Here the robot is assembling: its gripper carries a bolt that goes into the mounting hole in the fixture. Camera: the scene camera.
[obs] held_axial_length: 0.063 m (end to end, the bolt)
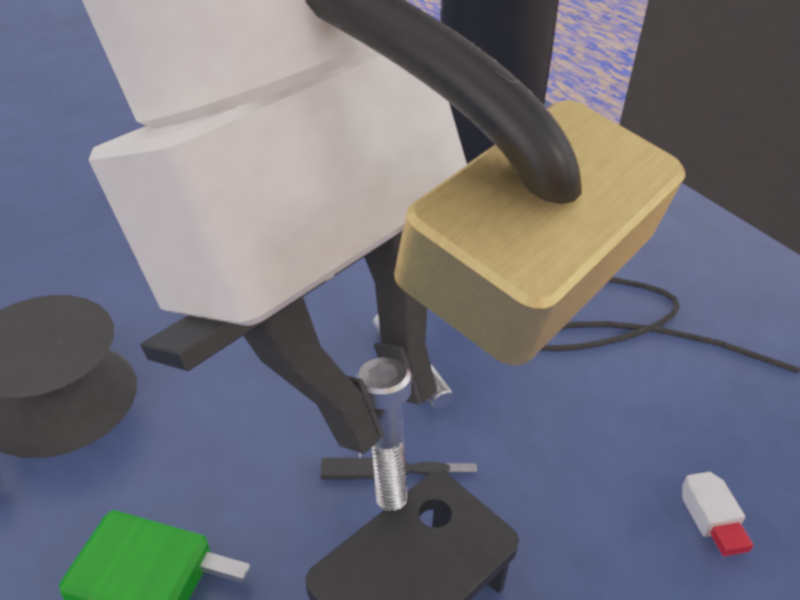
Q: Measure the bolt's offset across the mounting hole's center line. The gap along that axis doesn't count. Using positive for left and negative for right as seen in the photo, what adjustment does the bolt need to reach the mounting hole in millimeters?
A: -16.8 mm
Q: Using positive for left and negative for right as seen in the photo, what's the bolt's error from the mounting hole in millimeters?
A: +16.8 mm
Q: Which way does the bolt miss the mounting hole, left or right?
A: left
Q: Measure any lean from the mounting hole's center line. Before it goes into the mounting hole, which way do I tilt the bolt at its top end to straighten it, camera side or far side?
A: Camera side
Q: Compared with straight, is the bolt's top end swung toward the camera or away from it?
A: The top end is swung away from the camera.
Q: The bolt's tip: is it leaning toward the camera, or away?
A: toward
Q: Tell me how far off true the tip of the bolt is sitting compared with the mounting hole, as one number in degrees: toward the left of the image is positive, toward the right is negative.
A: -4°
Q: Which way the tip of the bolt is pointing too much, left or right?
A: It points too much to the right.
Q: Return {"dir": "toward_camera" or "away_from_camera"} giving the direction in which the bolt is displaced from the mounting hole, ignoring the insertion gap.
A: {"dir": "away_from_camera"}
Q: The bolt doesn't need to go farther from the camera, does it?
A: No, it doesn't.
